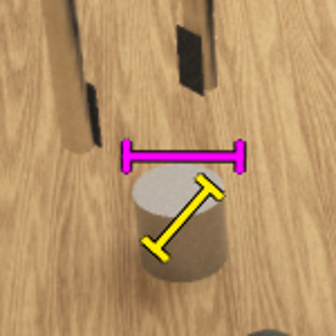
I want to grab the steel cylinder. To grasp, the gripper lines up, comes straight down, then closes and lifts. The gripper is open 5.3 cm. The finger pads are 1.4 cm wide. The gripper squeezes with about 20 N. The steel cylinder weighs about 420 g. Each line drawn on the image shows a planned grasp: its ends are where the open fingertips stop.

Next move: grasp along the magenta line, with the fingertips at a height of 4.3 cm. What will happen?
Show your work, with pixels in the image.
Open fingertips: (126, 156) and (239, 156)
Way in: clear.
Between the pads: nothing. They close 0.5 cm short of it.
Answer: The fingers miss it, and close on air.
